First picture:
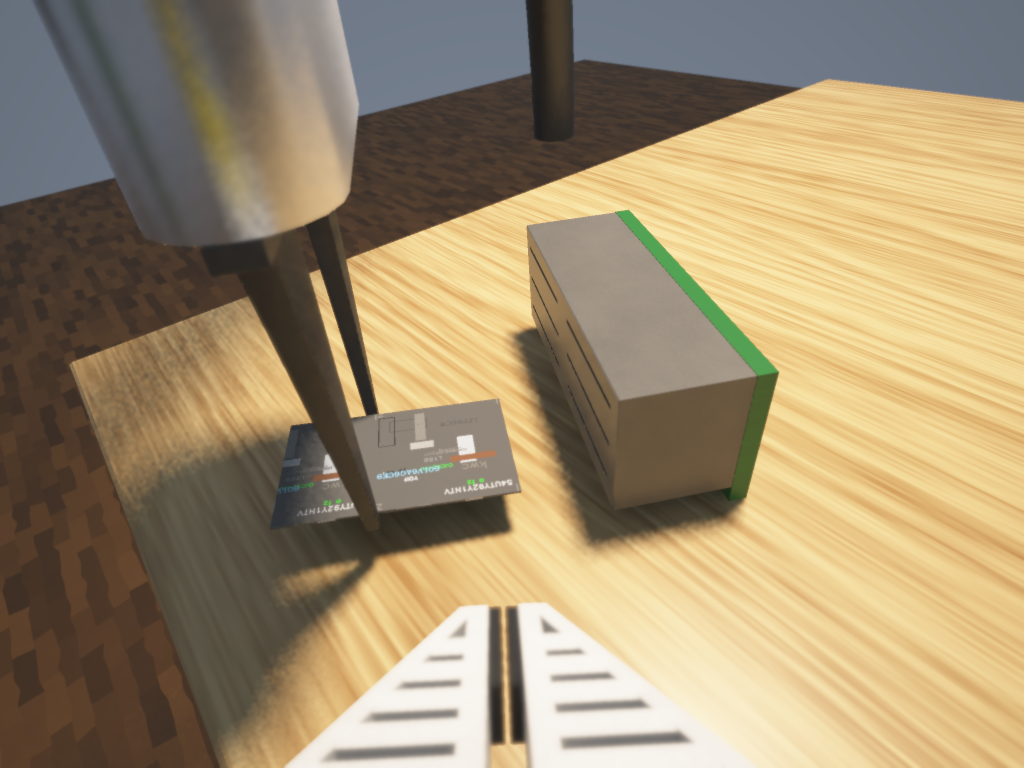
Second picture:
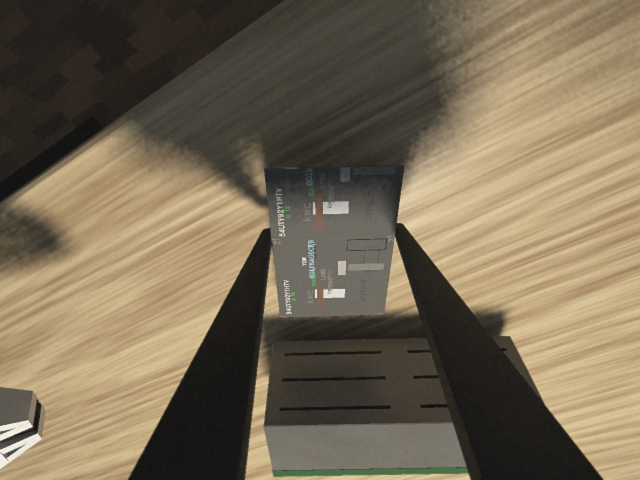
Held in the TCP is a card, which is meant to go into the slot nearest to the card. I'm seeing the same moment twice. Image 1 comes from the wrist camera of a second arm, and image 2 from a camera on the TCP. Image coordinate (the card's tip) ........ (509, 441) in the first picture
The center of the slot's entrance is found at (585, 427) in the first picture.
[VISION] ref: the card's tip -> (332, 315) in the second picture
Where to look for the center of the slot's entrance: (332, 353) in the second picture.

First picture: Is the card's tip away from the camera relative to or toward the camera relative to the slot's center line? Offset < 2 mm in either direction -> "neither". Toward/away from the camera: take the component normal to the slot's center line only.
neither
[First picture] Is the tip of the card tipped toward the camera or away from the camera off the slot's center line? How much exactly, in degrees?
away, 1 degree
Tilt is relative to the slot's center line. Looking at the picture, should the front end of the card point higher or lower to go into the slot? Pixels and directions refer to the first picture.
higher
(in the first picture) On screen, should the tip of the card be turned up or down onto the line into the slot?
up
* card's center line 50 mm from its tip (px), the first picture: (379, 459)
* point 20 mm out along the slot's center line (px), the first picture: (536, 436)
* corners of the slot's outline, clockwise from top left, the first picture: (568, 384), (606, 474), (606, 477), (568, 387)
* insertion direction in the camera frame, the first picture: [0.98, -0.17, 0.10]
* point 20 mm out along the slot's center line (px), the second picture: (332, 329)
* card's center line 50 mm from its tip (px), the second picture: (333, 240)
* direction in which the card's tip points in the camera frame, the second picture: [0.01, 0.79, 0.61]
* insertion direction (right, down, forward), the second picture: [0.03, 0.81, 0.58]
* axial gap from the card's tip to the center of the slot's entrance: 0.0306 m
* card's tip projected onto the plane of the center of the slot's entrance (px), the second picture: (332, 353)
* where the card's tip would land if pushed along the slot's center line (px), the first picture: (585, 427)
